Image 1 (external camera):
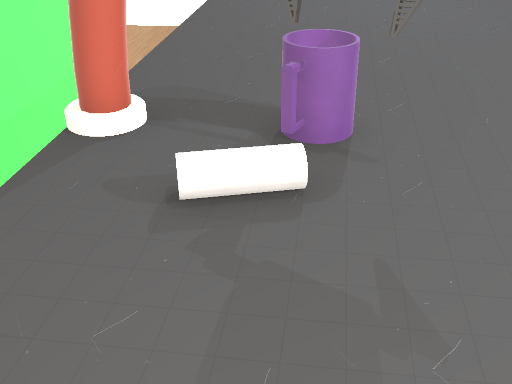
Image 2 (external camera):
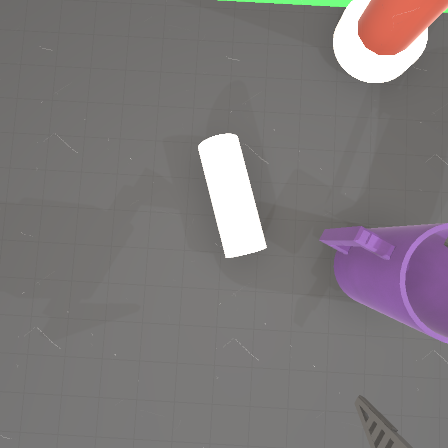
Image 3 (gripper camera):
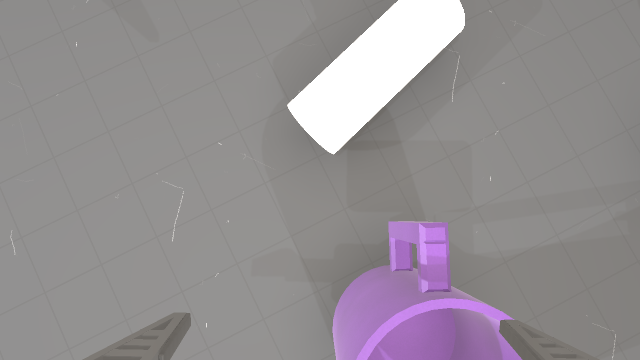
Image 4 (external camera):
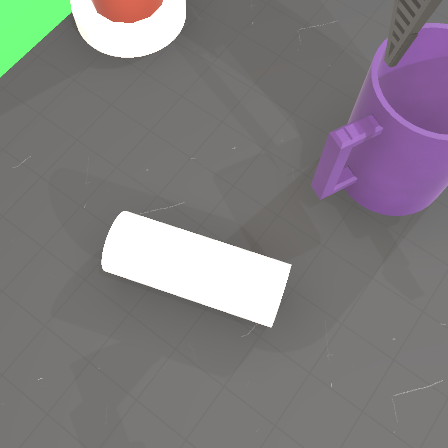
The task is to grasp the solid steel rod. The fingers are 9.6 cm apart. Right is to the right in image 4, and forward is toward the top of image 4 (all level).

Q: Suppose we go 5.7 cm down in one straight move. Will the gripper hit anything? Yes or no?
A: Yes
